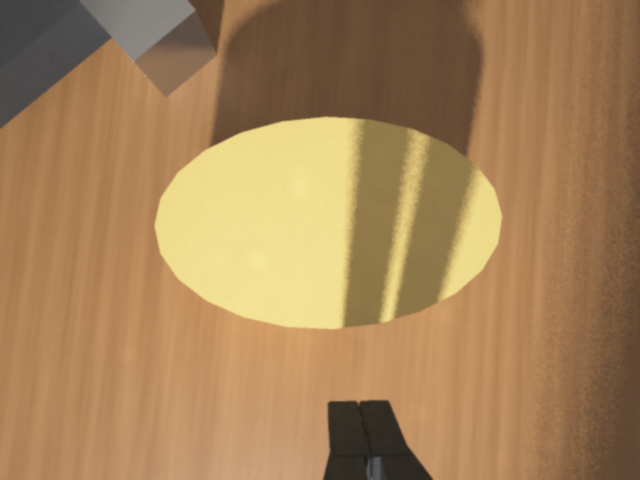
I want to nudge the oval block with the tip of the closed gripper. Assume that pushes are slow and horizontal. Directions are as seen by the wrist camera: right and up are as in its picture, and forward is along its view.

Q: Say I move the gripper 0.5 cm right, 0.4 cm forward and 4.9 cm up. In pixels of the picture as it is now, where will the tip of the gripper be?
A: (369, 275)

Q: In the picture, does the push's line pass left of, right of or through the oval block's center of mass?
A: Right of it

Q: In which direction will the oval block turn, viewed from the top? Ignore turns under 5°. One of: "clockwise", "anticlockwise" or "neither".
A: anticlockwise
